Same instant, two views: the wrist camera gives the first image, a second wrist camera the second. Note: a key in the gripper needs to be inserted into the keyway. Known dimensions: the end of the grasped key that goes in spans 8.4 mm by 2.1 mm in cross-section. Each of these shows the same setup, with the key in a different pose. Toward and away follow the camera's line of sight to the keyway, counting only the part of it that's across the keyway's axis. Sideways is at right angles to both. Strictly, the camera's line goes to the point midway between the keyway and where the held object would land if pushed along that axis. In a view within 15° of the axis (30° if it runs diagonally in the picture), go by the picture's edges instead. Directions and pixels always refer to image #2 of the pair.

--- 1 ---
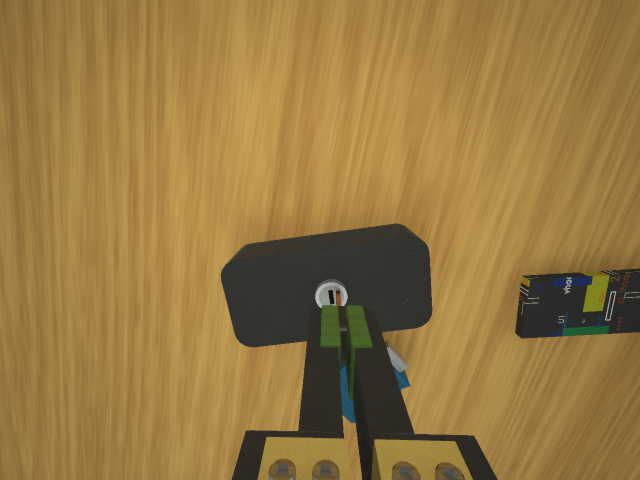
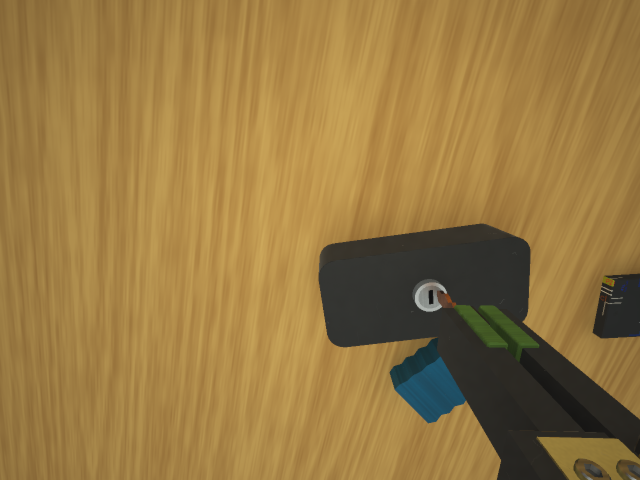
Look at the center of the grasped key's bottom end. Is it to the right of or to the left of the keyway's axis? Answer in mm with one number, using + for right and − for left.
5.1

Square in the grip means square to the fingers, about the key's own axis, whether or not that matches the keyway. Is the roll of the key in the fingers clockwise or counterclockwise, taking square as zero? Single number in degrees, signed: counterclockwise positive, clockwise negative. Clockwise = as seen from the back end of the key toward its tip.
1
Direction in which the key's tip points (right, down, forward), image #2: [0.02, -0.27, 0.96]

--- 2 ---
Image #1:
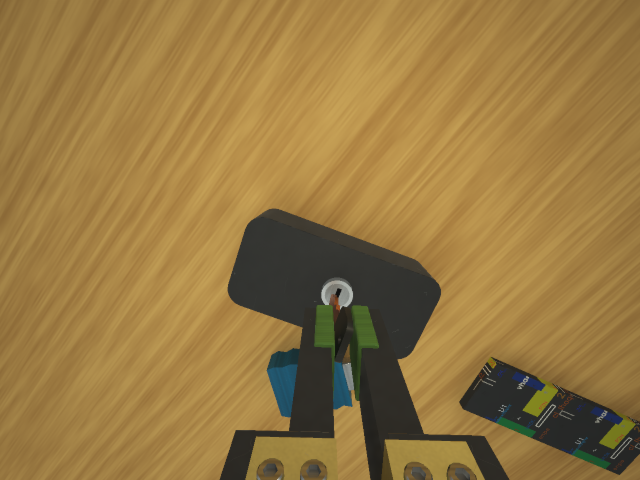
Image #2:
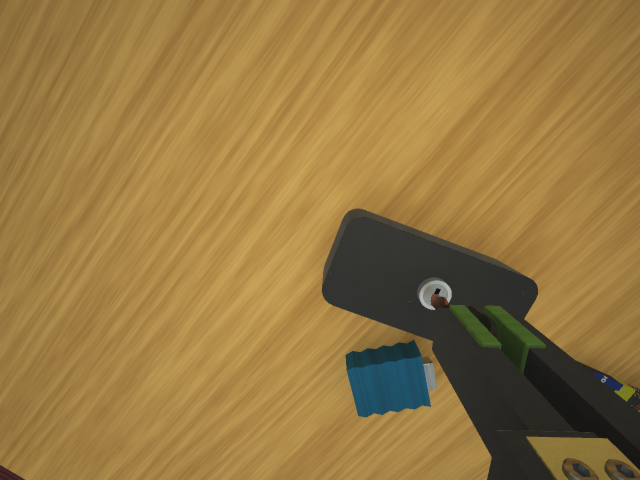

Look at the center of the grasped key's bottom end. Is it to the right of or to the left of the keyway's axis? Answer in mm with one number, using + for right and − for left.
-1.4

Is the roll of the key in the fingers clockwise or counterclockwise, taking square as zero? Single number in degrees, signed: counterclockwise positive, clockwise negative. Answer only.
-18
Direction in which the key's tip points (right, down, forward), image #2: [-0.05, -0.20, 0.98]
